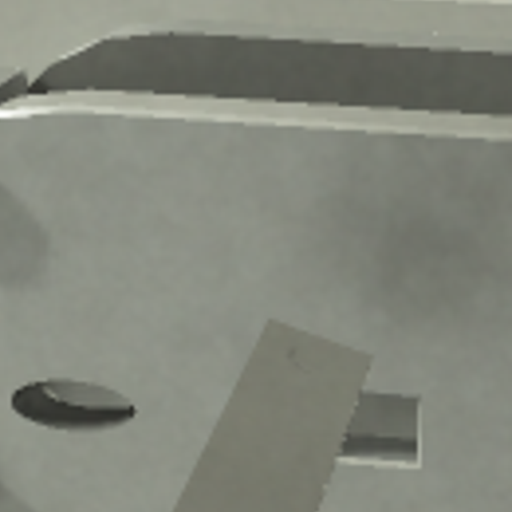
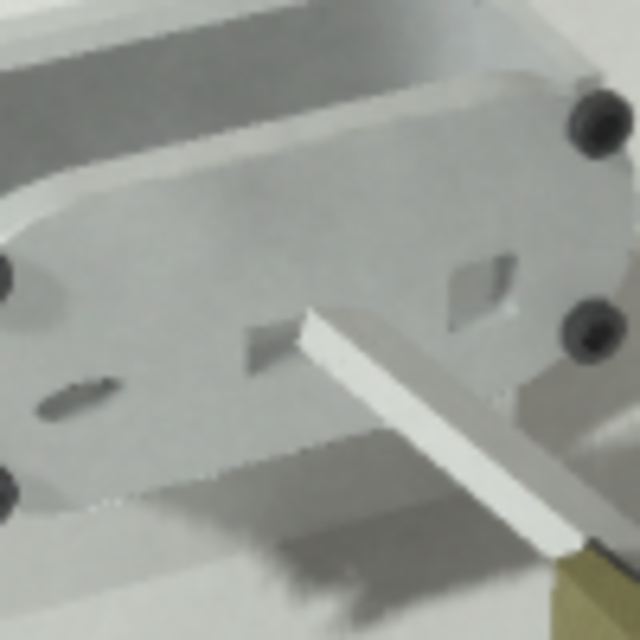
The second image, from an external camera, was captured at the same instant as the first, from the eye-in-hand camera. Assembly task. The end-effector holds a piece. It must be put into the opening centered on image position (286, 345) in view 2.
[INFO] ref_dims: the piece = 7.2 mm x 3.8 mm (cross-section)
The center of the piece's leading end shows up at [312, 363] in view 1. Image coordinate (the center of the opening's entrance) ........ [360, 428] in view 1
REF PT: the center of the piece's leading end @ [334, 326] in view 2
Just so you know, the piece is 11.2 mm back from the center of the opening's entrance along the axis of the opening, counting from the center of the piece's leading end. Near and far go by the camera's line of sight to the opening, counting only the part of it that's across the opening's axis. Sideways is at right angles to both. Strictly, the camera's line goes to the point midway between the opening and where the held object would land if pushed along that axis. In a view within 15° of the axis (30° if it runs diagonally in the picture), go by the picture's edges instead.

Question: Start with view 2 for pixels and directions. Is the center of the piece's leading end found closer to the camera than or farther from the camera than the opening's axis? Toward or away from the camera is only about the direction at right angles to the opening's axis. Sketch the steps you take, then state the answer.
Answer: View 2: tip at [334, 326], opening at [286, 345]
View 1: tip at [312, 363], opening at [360, 428]
Let g be the gap along the axis, d the offset away from view 2's camera, and s the offset to the right in view 2
s ≈ 4.4 mm
In view 2 it looks 1.7 mm out along the axis: 0.65 g + 0.76 d - 0.01 s = 1.7
In view 1 it looks -4.9 mm across the axis (right is positive): 0.92 d + 0.4 s = -4.9
Solving: g = 11.1 mm, d = -7.2 mm
Answer: closer
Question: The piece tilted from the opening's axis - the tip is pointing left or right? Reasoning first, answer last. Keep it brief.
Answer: Tip at [334, 326]
30 mm back along its center line: [515, 477]
If it were straight, that would be at [485, 488]
The difference has a component of 30.0 px right
At about 11.38 px/mm, that's 30.0 / 11.38 = 2.6 mm
Its tail end leans asin(2.6 / 30) = 5° that way, so its tip points left
Answer: left
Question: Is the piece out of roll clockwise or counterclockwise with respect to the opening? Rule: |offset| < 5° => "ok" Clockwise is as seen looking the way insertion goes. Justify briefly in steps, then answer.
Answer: Across its tip, its midline runs from [328, 345] to [340, 308]
Matched to the opening, that would run from [334, 344] to [334, 309]
So it's rolled about 19° clockwise
Answer: clockwise
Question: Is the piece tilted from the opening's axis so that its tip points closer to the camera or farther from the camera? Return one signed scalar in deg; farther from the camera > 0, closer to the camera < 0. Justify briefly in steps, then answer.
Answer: If it were straight, the piece would be seen about 41° from end-on
It's seen about 44° from end-on
Its tail end leans 44 - 41 = 3° farther from the camera, so its tip points closer to the camera
Answer: -3
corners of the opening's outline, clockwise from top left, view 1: [303, 392], [417, 400], [417, 464], [304, 455]
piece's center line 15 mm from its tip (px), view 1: [278, 441]
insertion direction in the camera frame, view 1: [0.13, -0.41, 0.90]
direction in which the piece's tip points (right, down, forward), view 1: [0.03, -0.41, 0.91]
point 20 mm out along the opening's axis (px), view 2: [381, 449]
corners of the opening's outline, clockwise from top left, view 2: [247, 334], [326, 313], [325, 356], [247, 377]
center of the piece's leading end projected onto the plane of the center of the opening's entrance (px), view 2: [281, 270]
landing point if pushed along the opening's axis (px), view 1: [351, 312]
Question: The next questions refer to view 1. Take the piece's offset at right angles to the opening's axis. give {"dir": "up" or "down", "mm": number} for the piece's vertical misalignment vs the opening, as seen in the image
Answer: {"dir": "up", "mm": 8.5}
